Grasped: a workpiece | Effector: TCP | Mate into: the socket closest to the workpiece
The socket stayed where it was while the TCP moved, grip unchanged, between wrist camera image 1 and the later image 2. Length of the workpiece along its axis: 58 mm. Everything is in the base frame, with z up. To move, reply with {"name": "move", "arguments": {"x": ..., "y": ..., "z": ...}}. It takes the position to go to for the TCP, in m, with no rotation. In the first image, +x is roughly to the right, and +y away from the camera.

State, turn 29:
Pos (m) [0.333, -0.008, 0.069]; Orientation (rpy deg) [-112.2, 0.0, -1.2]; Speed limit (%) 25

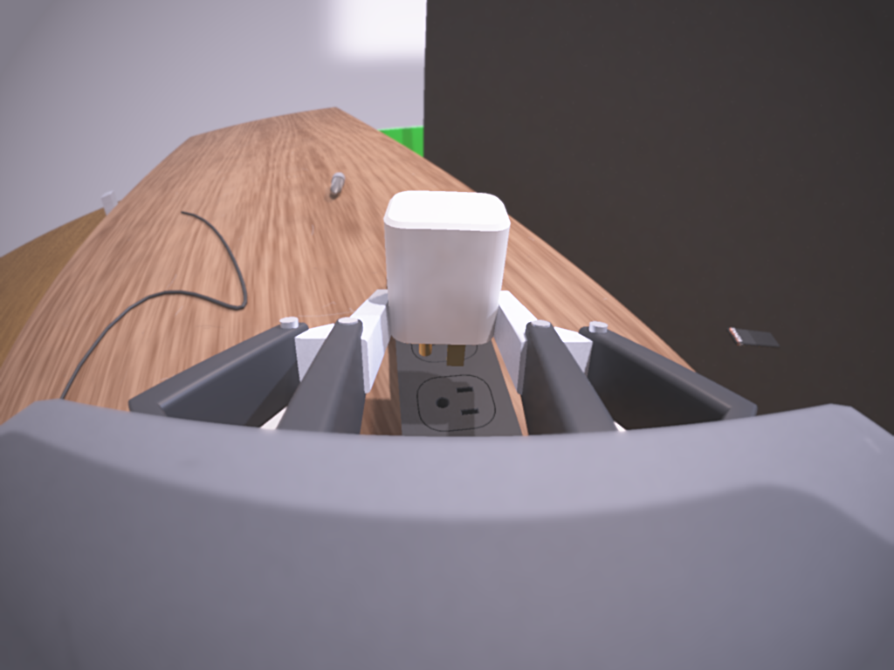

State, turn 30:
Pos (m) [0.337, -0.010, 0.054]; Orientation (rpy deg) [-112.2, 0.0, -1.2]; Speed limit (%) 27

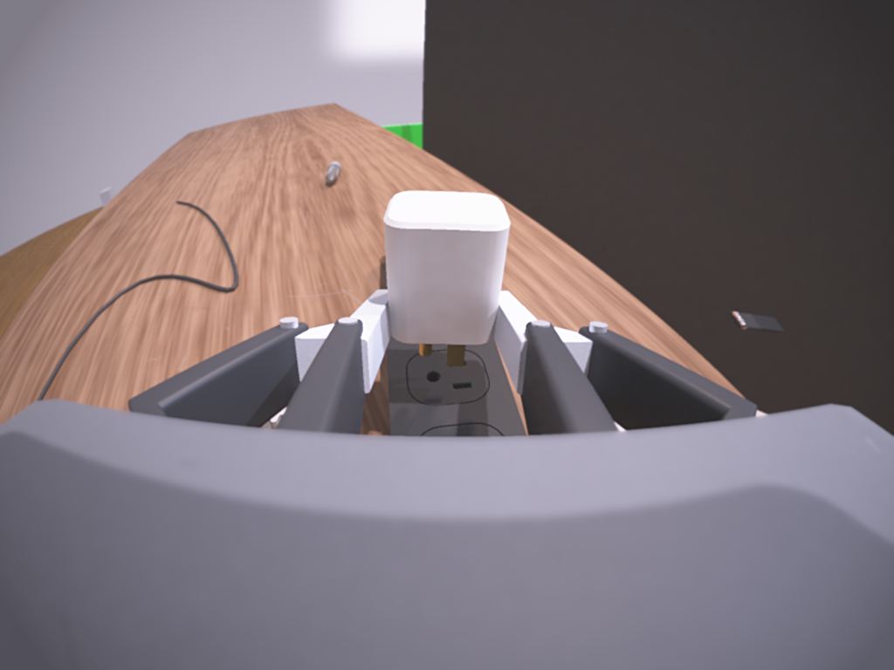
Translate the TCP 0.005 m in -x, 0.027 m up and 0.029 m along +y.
{"name": "move", "arguments": {"x": 0.332, "y": 0.019, "z": 0.081}}
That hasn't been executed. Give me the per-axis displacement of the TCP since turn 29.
[0.004, -0.002, -0.015]
